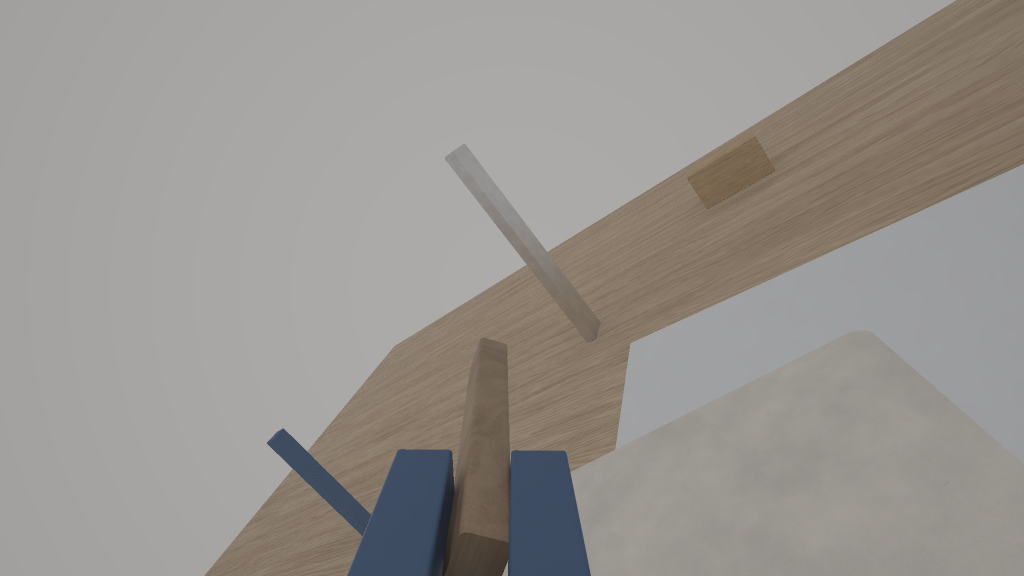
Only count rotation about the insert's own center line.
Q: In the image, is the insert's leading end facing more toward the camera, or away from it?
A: away

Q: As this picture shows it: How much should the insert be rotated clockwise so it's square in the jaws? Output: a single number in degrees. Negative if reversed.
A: -18

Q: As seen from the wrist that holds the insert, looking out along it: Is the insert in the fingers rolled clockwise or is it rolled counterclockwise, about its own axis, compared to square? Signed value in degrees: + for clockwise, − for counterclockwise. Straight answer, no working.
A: 18

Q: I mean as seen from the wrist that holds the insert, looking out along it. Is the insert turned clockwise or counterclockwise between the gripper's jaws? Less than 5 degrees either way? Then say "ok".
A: clockwise
